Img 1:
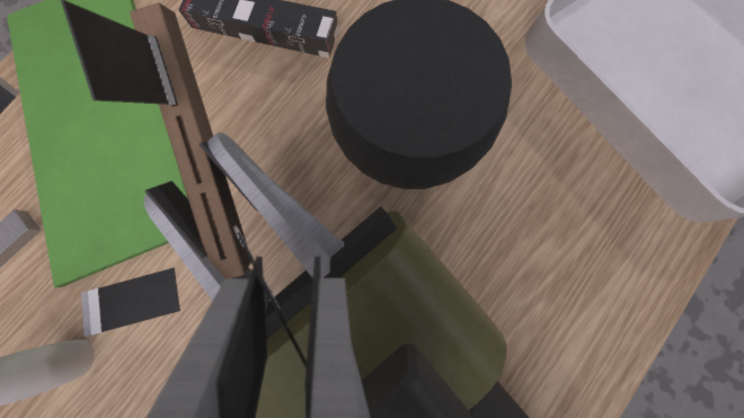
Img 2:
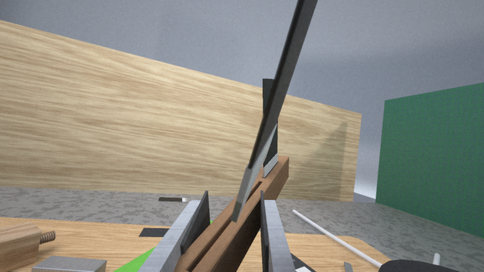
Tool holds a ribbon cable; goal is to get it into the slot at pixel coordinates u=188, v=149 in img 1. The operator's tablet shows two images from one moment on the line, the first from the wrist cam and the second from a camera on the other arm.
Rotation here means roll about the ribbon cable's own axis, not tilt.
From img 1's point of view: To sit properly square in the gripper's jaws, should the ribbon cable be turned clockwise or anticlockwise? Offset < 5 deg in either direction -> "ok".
Clockwise

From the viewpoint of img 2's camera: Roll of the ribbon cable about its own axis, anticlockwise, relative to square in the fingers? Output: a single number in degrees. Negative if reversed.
27

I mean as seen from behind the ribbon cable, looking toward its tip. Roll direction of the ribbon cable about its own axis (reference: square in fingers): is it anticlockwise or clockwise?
Anticlockwise

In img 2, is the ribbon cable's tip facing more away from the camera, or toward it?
Away
